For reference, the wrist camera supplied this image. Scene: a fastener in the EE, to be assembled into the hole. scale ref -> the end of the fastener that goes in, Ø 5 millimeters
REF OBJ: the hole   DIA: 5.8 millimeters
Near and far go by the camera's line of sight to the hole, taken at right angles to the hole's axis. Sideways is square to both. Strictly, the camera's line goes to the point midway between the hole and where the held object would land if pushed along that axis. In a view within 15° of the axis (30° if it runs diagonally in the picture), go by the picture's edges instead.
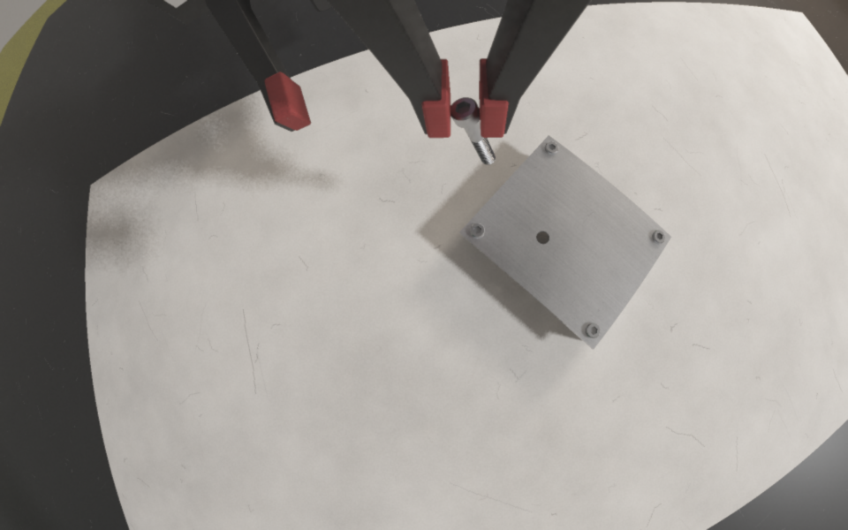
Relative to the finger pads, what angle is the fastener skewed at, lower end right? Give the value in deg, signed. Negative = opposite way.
16
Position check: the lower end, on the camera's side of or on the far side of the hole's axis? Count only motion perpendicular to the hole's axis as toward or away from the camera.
far side
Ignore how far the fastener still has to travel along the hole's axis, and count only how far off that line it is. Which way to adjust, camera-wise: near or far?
Near.
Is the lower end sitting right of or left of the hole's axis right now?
left
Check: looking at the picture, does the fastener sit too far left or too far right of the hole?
Too far left
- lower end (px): (488, 158)
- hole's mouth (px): (542, 237)
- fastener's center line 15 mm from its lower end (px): (476, 134)
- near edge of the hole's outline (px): (540, 243)
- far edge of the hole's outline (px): (544, 231)
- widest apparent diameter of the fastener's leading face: 15 px
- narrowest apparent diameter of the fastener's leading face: 12 px
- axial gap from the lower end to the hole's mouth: 44 mm
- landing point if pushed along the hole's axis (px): (483, 207)
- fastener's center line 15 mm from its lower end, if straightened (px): (490, 134)
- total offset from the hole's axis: 29 mm
